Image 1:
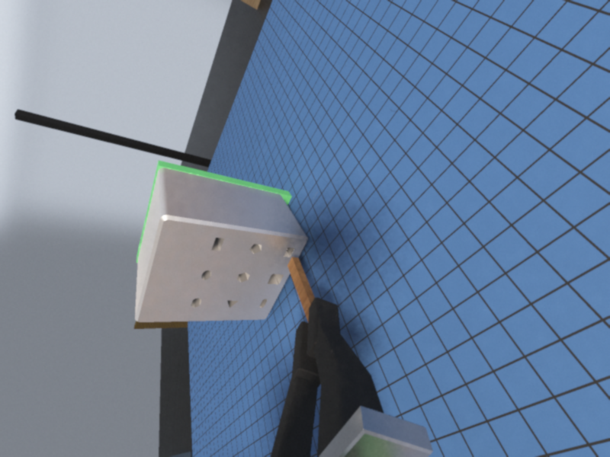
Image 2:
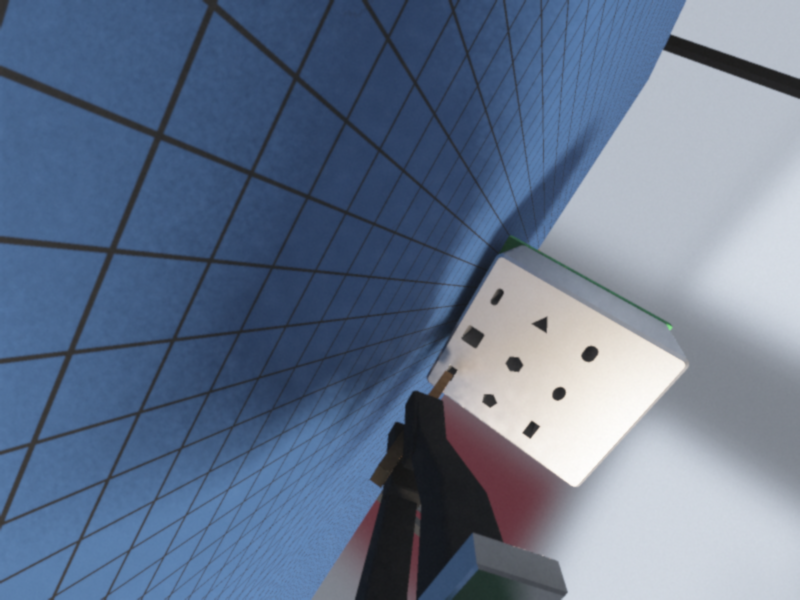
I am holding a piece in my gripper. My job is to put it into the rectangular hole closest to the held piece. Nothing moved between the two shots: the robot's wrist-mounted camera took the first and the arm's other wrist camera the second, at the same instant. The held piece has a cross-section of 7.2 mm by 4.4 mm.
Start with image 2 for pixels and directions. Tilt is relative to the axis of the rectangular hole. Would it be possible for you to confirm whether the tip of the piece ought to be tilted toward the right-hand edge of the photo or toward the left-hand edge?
It ought to be tilted toward the right-hand edge.
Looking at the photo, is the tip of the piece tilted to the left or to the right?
To the left.
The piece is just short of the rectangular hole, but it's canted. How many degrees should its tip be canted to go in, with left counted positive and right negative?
-5°
